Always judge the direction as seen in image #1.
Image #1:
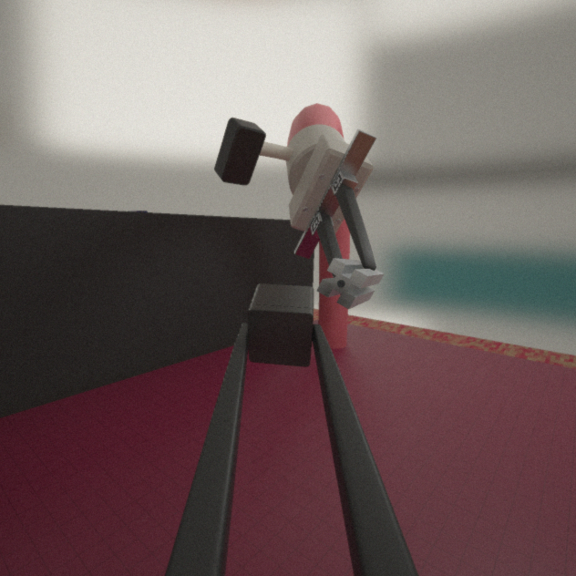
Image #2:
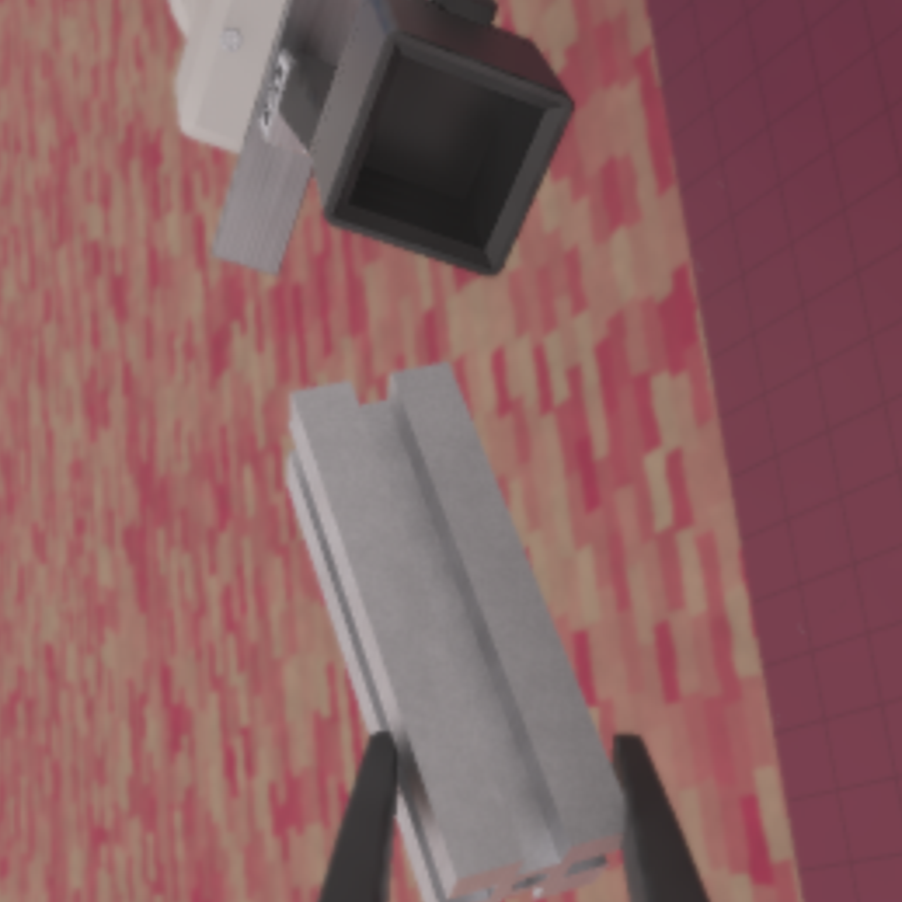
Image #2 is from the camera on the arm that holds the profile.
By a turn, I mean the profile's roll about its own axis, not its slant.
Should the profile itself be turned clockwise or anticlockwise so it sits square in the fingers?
clockwise

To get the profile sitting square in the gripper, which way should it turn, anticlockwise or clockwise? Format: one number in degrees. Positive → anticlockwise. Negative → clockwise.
-8
